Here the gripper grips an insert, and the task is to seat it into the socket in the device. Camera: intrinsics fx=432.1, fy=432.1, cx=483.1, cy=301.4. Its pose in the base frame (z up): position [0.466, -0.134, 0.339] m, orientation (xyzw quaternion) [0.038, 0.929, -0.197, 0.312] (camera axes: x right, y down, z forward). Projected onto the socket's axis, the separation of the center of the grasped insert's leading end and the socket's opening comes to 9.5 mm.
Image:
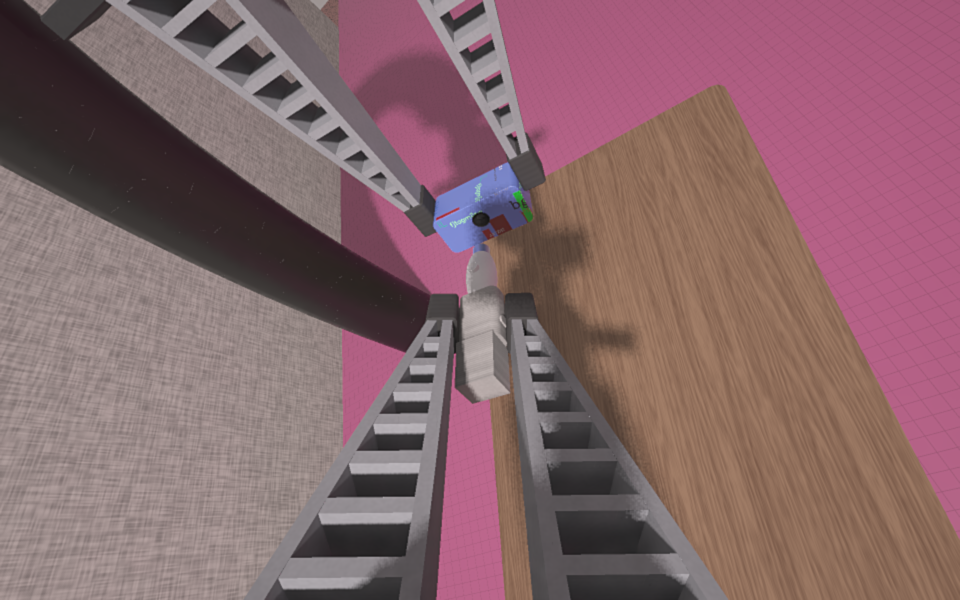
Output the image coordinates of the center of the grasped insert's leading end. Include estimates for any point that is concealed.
x=481, y=249
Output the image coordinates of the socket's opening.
x=480, y=219
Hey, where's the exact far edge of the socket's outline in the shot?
x=481, y=226
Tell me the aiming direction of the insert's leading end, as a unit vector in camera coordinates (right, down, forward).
[-0.01, -0.73, 0.68]
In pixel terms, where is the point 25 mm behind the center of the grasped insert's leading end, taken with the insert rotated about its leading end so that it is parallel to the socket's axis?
x=482, y=301
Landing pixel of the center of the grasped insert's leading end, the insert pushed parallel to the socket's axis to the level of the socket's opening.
x=481, y=233
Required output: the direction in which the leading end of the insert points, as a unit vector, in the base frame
[0.25, -0.94, -0.24]
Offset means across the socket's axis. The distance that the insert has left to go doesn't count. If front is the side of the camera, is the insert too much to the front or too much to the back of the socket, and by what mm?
Too much to the back, 6.1 mm.
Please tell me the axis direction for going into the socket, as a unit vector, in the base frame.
[0.25, -0.94, -0.24]
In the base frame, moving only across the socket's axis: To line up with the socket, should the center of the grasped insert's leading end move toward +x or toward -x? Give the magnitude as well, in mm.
3.3 mm -x
